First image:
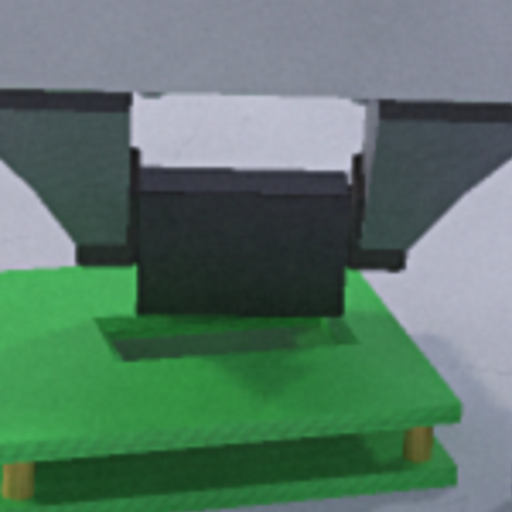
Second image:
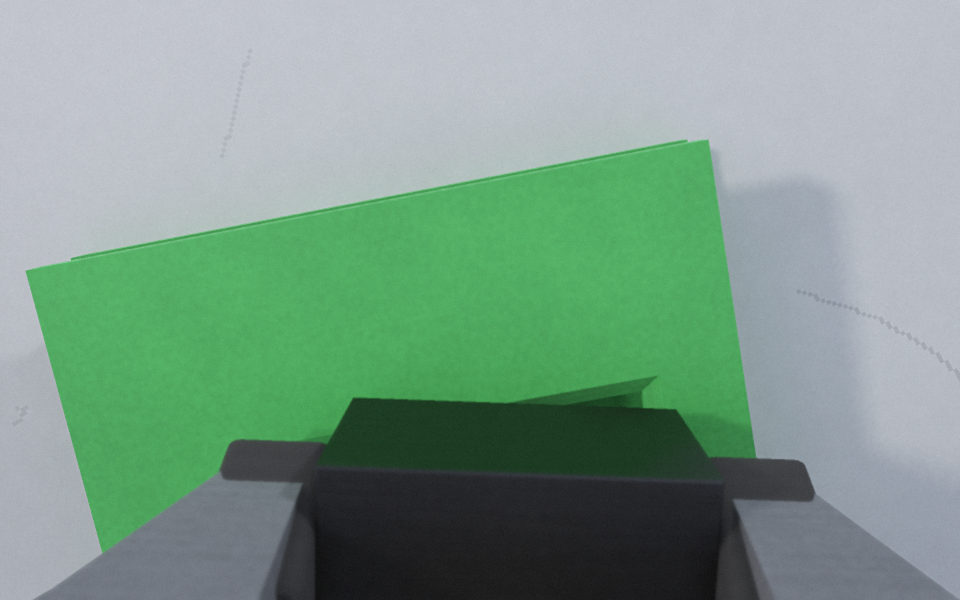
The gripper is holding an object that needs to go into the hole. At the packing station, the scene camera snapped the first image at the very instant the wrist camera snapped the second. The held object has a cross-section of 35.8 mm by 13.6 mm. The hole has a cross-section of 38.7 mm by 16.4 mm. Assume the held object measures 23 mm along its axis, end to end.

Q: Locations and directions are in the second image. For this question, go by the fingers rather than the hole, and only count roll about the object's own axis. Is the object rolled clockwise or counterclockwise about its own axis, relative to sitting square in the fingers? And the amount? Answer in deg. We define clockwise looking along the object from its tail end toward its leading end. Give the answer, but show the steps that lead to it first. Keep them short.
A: Across its leading end, its midline runs from [352, 455] to [671, 466]
Square in the fingers, that would run from [352, 455] to [671, 466]
So it's rolled about 0°
=> 0 degrees

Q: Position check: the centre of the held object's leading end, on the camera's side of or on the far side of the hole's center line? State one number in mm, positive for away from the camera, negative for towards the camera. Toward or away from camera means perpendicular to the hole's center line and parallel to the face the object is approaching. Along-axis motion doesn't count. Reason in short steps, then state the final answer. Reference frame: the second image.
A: The second image: leading end at [512, 460], hole at [491, 491]
The first image: leading end at [239, 302], hole at [226, 330]
Let g be the gap along the axis, d the offset away from the second image's camera, and s the offset to the right in the second image
s ≈ 2.4 mm
In the second image it looks -3.4 mm out along the axis: 0.36 g + 0.93 d - 0.03 s = -3.4
In the first image it looks 5.0 mm out along the axis: 0.93 g - 0.38 d + 0.03 s = 5.0
Solving: g = 3.3 mm, d = -4.9 mm
=> -4.9

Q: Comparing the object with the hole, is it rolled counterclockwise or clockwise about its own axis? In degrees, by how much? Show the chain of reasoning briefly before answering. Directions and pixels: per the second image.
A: Across its leading end, its midline runs from [352, 455] to [671, 466]
Matched to the hole, that would run from [356, 488] to [670, 432]
So it's rolled about 13° clockwise
=> clockwise, 13 degrees
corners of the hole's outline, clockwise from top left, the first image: [106, 321], [321, 306], [346, 340], [126, 357]
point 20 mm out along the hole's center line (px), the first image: [232, 223]
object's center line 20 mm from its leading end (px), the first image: [245, 196]
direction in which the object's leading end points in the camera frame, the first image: [-0.10, 0.96, 0.24]
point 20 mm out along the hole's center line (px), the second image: [491, 568]
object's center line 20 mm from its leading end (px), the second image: [515, 534]
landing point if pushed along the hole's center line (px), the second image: [511, 451]
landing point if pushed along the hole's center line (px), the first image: [238, 320]

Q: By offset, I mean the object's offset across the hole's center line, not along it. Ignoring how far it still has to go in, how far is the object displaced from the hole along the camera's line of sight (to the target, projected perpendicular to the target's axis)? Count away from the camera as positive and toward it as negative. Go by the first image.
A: +5.1 mm

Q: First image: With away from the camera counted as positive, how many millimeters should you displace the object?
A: -5.1 mm
